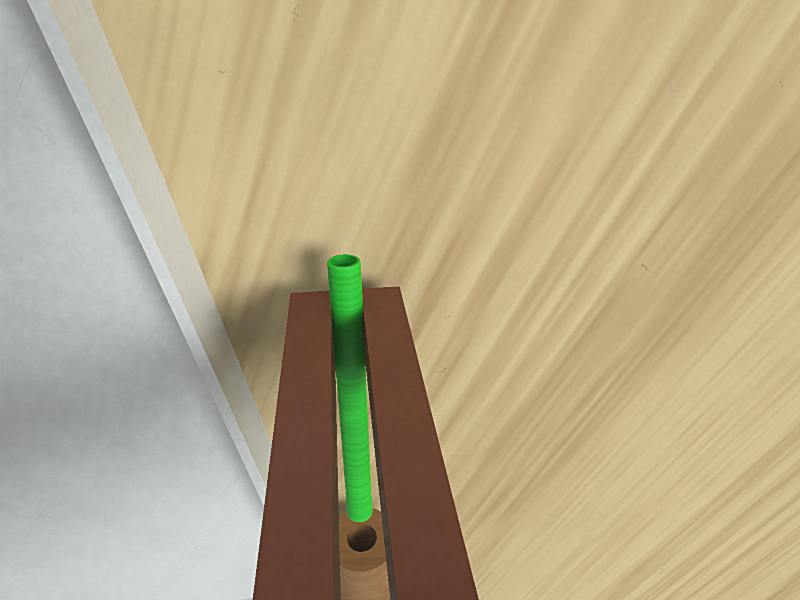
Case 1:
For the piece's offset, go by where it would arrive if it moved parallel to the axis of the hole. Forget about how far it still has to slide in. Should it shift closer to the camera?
No
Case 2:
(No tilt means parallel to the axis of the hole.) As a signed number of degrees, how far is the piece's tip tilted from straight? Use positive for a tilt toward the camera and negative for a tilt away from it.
+5°
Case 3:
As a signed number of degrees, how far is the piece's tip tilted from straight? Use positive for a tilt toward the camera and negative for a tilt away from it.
+5°
